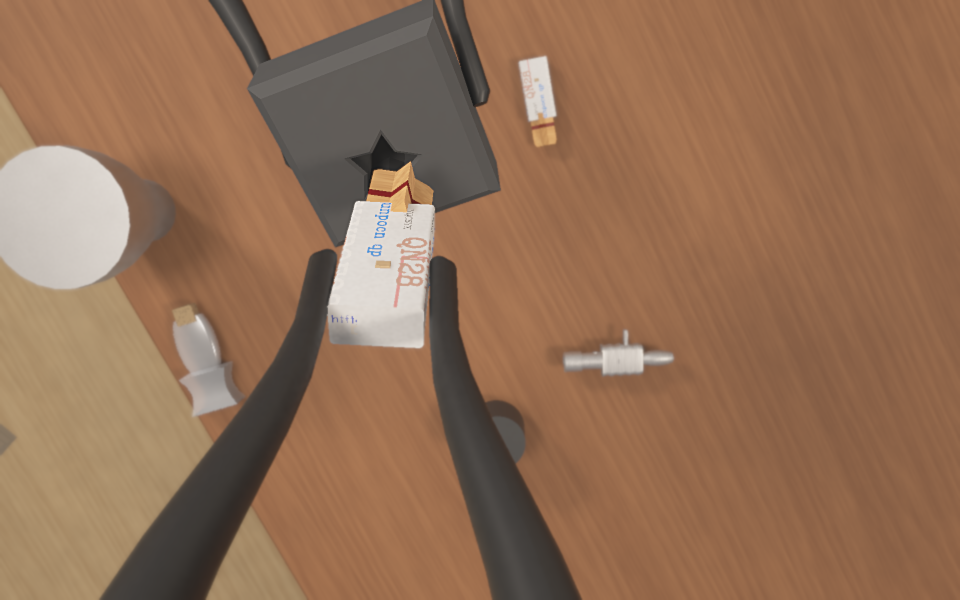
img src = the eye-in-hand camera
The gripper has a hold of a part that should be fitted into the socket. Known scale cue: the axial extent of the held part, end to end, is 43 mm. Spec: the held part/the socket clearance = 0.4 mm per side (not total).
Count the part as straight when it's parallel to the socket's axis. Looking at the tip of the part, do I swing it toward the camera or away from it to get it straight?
Away

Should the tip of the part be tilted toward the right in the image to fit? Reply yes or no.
no

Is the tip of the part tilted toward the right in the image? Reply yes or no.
yes

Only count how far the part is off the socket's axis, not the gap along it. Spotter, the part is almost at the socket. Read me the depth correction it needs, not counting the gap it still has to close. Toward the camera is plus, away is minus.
-1.3 mm

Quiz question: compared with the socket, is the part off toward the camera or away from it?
Toward it

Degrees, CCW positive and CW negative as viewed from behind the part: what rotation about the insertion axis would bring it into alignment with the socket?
23°

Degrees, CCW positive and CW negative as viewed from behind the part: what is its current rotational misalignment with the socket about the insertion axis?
-23°

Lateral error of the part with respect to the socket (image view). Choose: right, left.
Right

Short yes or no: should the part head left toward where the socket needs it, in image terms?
Yes
